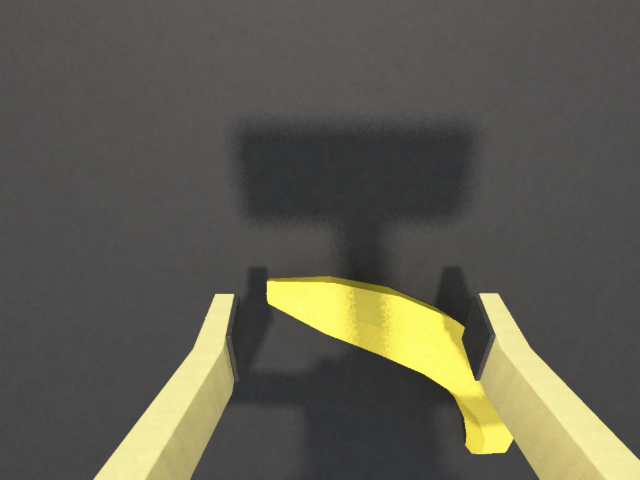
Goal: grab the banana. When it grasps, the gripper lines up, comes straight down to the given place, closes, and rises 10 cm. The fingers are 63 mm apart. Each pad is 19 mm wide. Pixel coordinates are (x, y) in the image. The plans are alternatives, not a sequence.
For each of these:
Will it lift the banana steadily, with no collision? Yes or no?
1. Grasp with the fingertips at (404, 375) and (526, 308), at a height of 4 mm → Yes
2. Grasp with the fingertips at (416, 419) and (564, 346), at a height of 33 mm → No
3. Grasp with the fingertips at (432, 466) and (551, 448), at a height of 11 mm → No
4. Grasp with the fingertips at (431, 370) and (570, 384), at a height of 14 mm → No
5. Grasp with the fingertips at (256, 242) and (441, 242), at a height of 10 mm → No
